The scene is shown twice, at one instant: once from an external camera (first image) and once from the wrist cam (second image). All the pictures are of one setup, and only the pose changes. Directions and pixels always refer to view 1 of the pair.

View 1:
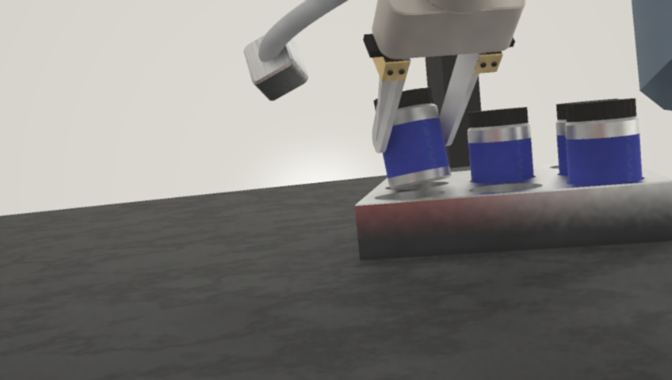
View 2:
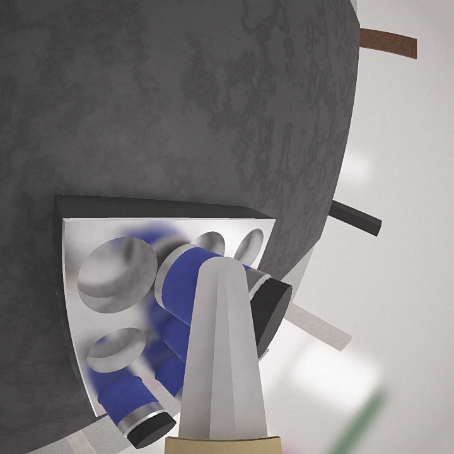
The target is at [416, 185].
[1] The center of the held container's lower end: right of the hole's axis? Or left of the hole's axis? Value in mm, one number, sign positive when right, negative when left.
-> +3.1
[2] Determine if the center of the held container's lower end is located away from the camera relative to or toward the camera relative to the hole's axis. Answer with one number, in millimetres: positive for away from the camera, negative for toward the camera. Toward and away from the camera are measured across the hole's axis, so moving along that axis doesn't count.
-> -24.2
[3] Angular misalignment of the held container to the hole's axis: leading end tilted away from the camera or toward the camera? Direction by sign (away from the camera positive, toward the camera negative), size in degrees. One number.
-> -6
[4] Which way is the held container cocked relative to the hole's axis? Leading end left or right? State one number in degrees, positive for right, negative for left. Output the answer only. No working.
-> +7
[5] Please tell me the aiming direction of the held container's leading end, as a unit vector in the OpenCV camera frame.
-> [0.20, 0.98, -0.02]
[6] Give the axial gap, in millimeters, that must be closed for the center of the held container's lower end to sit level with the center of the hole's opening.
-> 3.5 mm

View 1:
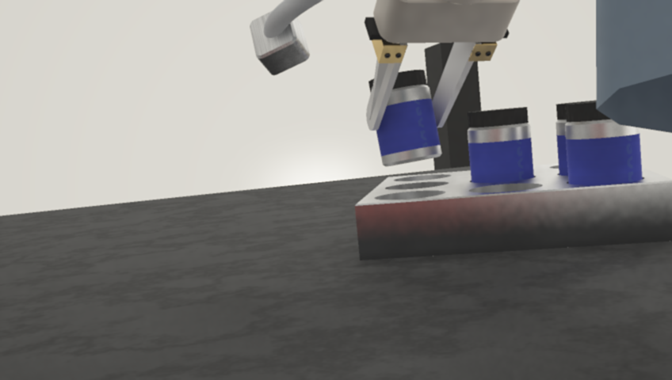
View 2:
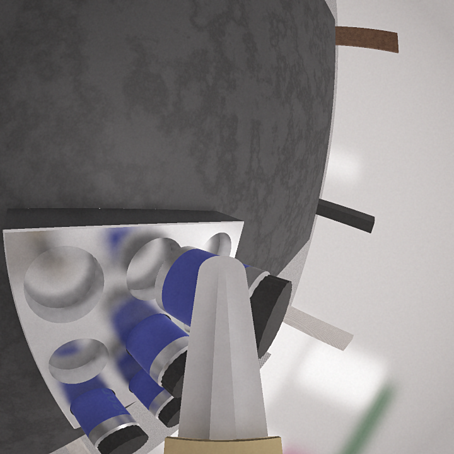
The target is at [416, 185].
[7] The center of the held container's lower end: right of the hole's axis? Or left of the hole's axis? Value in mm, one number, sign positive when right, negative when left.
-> -1.7
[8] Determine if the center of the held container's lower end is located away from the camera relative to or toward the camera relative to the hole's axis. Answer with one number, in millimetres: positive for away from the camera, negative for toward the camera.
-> +4.9
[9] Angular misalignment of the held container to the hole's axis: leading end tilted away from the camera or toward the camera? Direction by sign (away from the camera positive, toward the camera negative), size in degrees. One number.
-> -5
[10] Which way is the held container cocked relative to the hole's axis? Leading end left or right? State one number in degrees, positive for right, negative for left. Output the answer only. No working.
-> +6
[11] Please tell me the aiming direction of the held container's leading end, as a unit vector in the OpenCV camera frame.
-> [0.19, 0.98, 0.00]
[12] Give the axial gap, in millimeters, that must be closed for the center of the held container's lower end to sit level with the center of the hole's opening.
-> 18.8 mm

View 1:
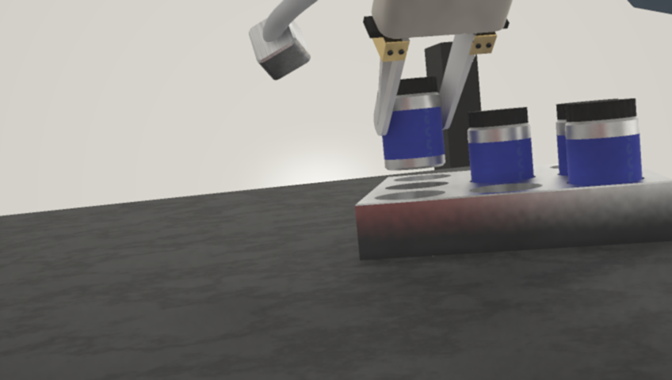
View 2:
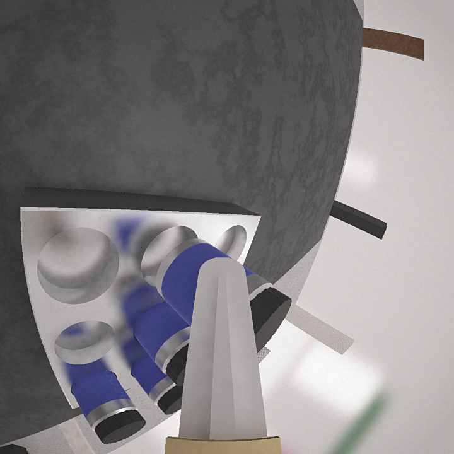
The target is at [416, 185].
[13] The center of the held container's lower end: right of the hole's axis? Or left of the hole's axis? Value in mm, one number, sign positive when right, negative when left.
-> 0.0
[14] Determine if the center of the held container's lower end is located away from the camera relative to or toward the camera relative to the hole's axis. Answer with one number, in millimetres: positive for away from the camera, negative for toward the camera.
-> 0.0
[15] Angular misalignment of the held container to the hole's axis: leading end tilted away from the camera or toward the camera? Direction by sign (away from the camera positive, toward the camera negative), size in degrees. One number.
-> 0
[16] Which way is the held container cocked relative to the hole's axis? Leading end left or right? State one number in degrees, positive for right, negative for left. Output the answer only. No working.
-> 0
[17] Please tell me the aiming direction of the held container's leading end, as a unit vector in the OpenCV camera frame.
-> [0.09, 0.99, 0.09]
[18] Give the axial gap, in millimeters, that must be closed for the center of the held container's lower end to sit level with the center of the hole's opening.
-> 14.5 mm

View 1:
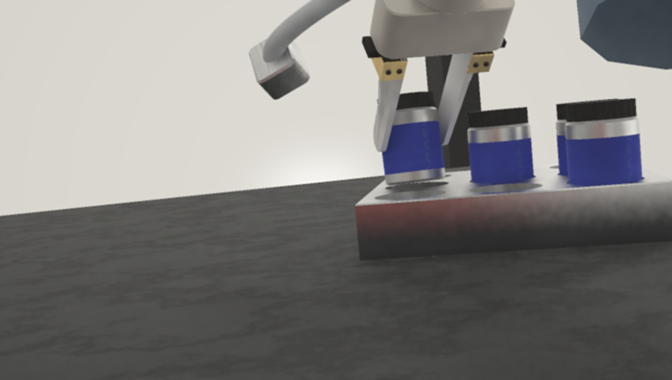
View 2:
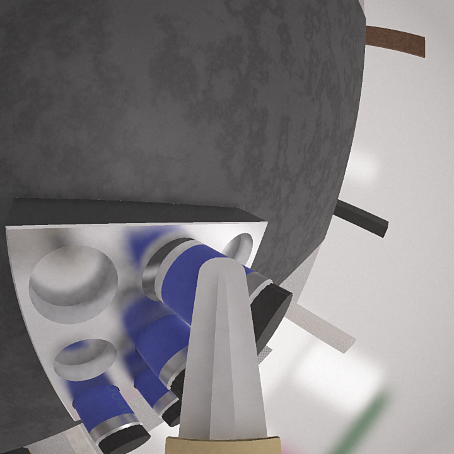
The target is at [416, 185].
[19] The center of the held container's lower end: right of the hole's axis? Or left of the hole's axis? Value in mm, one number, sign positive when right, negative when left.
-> -0.5
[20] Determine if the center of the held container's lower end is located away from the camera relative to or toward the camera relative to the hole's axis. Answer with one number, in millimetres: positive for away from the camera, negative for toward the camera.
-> +3.4
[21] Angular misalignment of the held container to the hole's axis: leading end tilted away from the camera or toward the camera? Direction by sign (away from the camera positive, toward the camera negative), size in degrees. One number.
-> -5
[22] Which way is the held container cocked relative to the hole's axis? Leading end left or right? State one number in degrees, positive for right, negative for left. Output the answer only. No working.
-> +2
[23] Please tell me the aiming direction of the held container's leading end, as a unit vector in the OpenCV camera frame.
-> [0.12, 0.99, 0.00]
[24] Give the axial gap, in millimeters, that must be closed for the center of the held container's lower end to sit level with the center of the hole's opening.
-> 2.2 mm
